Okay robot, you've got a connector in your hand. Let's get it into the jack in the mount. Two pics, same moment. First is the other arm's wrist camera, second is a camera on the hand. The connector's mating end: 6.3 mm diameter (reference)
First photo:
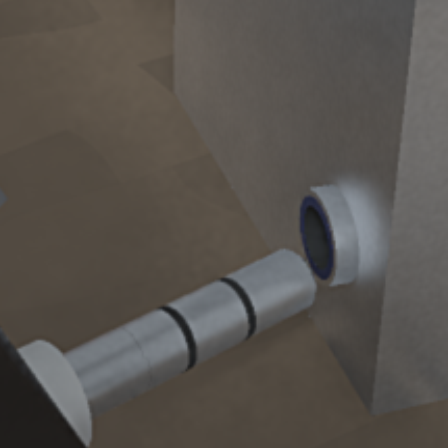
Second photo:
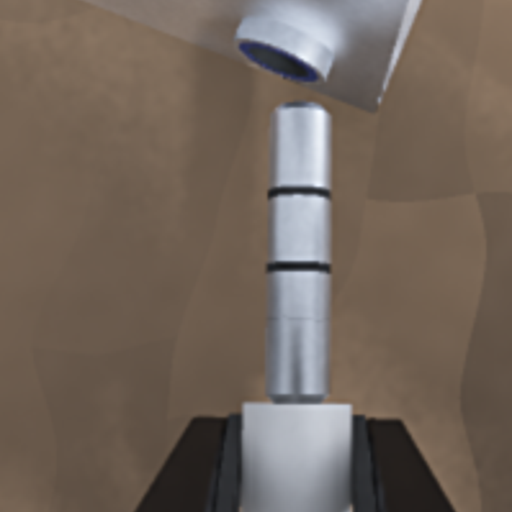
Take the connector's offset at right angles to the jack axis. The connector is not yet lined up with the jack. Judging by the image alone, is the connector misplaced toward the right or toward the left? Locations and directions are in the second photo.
Toward the right

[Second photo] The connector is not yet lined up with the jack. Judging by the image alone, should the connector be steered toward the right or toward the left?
Toward the left

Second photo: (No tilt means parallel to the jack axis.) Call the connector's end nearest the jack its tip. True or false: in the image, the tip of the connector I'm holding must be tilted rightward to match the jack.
True

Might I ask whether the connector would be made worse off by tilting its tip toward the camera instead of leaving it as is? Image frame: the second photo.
No

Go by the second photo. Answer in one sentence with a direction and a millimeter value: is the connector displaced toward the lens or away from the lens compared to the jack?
It is displaced 0.9 mm away from the lens.

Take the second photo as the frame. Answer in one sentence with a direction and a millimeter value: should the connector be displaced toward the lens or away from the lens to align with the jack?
It should be displaced 0.9 mm toward the lens.

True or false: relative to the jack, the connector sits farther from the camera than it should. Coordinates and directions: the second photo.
True
